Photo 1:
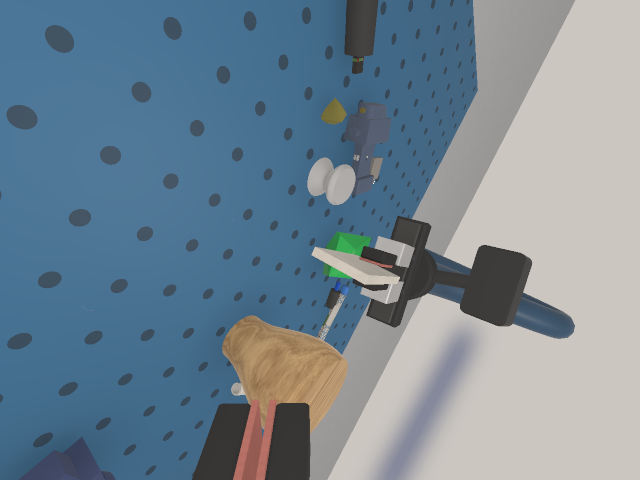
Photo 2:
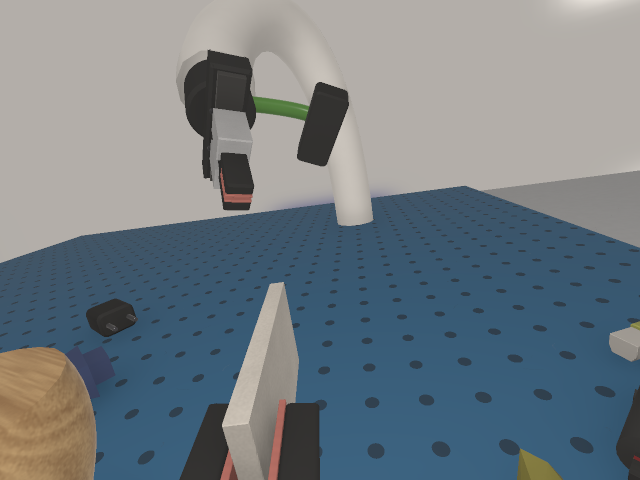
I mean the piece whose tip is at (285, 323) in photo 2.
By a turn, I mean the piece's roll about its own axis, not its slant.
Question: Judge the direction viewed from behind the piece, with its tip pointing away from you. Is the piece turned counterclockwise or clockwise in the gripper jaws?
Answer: Counterclockwise
